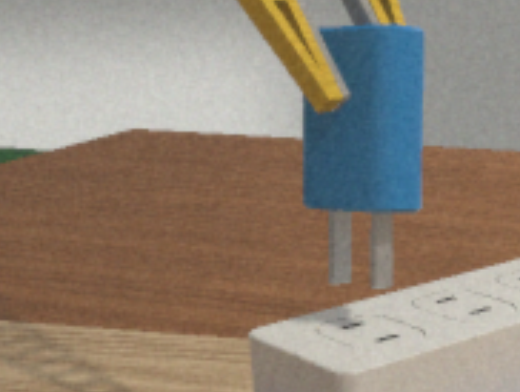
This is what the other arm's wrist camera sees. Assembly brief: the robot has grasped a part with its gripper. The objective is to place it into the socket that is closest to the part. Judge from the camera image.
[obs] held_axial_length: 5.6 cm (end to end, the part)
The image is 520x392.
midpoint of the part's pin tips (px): (360, 286)
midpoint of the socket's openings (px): (370, 331)
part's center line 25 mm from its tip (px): (361, 175)
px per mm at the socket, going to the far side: 1.3
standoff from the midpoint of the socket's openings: 10 mm
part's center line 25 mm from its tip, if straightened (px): (356, 177)
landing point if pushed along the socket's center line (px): (361, 328)
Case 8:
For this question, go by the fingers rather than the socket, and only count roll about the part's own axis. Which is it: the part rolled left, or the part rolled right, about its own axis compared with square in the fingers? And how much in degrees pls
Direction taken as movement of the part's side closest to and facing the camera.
right, 6°
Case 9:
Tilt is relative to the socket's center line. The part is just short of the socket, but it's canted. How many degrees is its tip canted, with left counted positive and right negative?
+2°
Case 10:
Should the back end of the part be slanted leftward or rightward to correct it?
It should be slanted leftward.
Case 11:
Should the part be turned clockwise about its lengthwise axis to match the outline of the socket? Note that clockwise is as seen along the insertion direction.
yes
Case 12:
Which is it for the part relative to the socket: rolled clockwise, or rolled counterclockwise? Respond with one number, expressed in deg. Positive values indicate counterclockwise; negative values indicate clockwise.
11
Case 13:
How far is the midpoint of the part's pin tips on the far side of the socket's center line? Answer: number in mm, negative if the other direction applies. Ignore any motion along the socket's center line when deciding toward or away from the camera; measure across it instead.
2
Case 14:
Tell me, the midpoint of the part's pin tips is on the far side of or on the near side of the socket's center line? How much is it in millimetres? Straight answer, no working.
far side, 2 mm
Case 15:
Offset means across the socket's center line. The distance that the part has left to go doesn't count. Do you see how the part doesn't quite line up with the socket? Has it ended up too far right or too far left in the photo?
It's ended up too far left.
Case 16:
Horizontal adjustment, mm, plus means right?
2 mm
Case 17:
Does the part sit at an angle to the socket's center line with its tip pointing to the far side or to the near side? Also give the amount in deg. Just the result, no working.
near side, 10°
